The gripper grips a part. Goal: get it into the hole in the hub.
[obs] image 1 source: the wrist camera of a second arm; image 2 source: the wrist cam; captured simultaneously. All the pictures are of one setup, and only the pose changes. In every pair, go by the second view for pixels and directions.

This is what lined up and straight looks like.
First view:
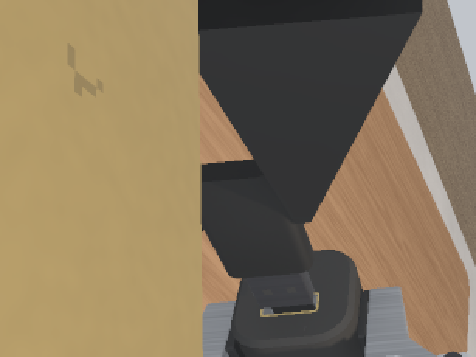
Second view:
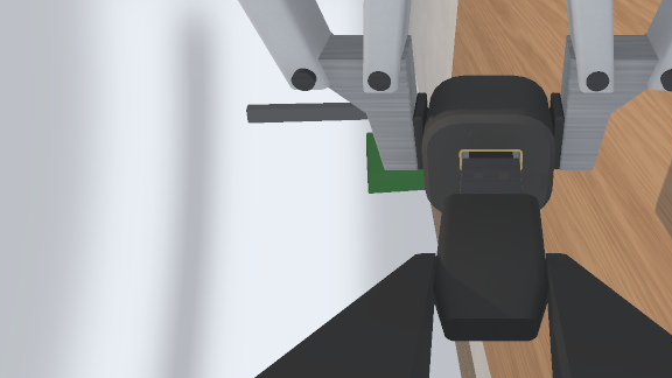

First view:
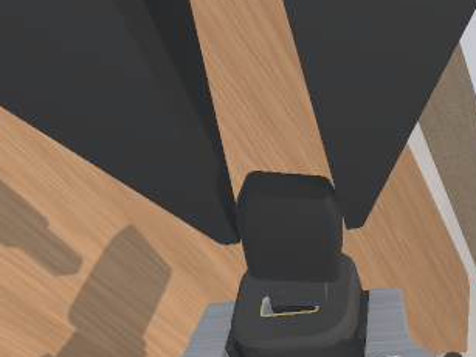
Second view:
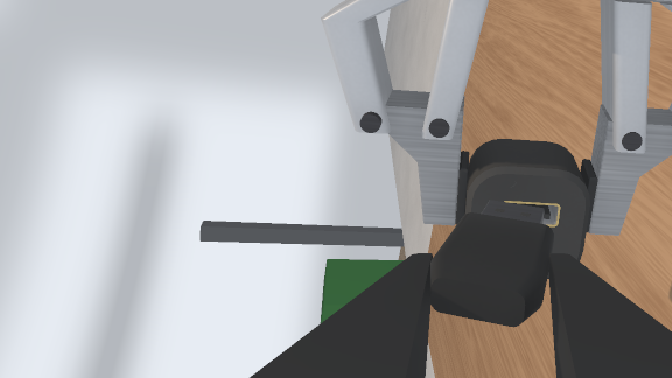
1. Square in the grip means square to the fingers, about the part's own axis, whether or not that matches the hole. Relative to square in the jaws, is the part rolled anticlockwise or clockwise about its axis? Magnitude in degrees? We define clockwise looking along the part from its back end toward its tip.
Clockwise, 5°

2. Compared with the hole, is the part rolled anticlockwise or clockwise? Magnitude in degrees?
0°

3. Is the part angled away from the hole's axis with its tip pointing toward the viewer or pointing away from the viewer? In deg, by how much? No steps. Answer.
Away, 12°

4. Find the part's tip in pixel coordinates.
[515, 213]

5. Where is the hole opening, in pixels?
[530, 213]
